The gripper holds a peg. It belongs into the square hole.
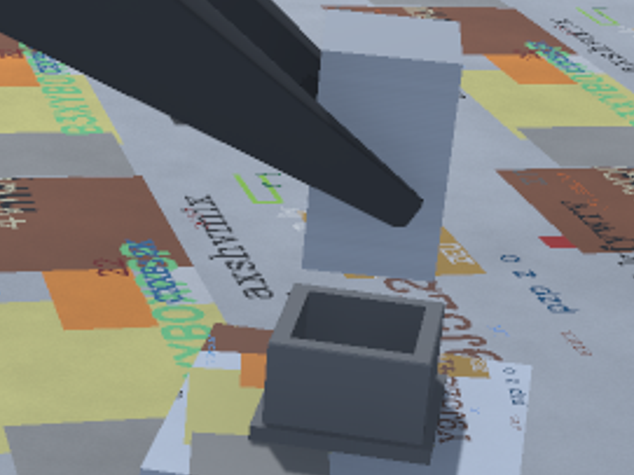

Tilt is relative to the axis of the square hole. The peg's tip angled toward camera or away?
away
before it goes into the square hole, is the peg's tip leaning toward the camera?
no
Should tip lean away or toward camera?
toward
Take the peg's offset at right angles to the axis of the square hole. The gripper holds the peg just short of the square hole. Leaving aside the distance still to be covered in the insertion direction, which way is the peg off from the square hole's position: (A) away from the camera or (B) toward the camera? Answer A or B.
B
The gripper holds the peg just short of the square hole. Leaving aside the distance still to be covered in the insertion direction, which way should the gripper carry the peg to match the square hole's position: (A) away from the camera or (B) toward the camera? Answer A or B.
A
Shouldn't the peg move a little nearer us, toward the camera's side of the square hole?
No
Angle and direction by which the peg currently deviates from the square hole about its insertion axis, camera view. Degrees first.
7° counterclockwise
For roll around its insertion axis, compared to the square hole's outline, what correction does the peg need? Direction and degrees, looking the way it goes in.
Clockwise 7°
